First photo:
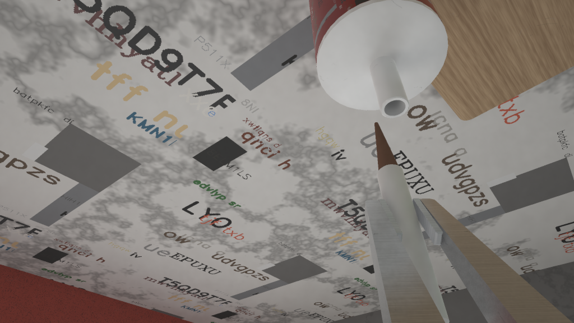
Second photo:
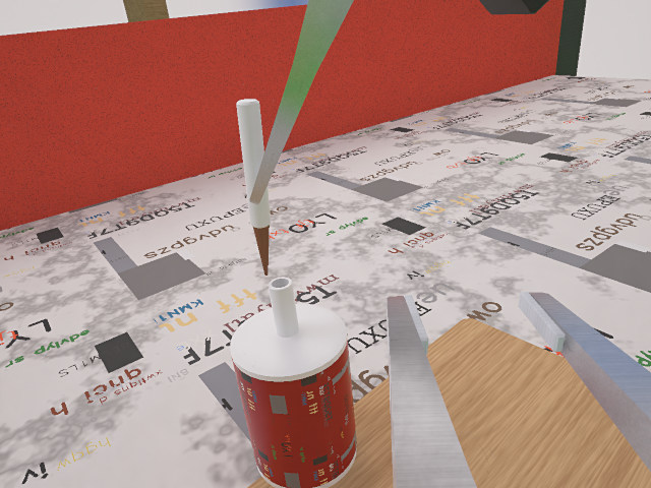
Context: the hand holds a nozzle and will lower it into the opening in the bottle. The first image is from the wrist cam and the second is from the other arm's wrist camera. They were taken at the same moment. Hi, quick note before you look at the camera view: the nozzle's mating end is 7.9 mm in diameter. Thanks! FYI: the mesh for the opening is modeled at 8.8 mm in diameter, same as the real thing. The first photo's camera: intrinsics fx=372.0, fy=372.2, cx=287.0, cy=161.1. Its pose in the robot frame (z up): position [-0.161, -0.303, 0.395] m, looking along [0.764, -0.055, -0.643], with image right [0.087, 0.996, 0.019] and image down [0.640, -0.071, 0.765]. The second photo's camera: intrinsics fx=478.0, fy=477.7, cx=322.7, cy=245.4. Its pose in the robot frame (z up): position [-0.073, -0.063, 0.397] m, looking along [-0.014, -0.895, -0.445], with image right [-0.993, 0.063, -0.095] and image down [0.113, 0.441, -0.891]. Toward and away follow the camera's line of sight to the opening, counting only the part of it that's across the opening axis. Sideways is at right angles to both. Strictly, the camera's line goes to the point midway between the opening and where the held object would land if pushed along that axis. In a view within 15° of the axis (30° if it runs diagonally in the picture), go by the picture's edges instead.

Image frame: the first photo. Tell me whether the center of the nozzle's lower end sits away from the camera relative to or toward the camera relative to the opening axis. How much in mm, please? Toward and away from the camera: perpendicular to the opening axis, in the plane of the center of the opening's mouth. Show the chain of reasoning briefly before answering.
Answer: The first photo: leading end at (376,123), opening at (394,108)
The second photo: leading end at (266,274), opening at (280,283)
Let g be the gap along the axis, d the offset away from the first photo's camera, and s the offset to the right in the first photo
s ≈ -9.0 mm
In the first photo it looks 3.8 mm out along the axis: 0.7 g + 0.71 d + 0.03 s = 3.8
In the second photo it looks -6.1 mm across the axis (right is positive): -0.98 d + 0.2 s = -6.1
Solving: g = 1.4 mm, d = 4.4 mm
Answer: away, 4.4 mm
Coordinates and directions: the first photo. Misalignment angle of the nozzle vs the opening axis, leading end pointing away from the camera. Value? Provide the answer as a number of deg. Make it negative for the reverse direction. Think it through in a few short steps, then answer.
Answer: If it were straight, the nozzle would be seen about 46° from end-on
It's seen about 43° from end-on
Its back end leans 46 - 43 = 3° toward the camera, so its leading end points away from the camera
Answer: 3
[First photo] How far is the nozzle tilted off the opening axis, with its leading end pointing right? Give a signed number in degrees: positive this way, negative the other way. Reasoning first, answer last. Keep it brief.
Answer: Leading end at (376,123)
50 mm back along its center line: (402,221)
If it were straight, that would be at (401,225)
The difference has a component of 2.8 px right
At about 3.03 px/mm, that's 2.8 / 3.03 = 0.9 mm
Its back end leans asin(0.9 / 50) = 1° that way, so its leading end points left
Answer: -1
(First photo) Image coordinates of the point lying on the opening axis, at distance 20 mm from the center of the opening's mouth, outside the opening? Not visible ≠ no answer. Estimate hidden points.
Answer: (405,143)
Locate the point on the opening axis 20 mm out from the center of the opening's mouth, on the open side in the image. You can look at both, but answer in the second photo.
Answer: (274,246)
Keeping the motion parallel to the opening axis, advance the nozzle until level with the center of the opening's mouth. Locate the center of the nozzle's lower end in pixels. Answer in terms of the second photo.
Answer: (266,277)
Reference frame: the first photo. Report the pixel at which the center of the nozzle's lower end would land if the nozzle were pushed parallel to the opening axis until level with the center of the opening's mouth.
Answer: (375,121)
